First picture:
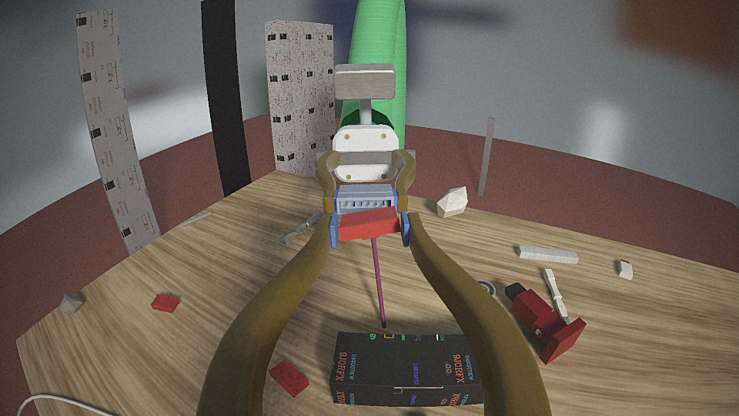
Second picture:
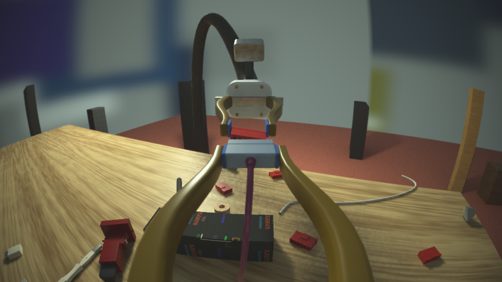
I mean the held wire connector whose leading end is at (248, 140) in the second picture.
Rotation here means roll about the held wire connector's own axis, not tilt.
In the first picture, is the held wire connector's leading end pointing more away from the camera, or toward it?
away
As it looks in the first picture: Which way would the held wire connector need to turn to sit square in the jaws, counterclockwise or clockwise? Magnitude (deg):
clockwise, 9 degrees
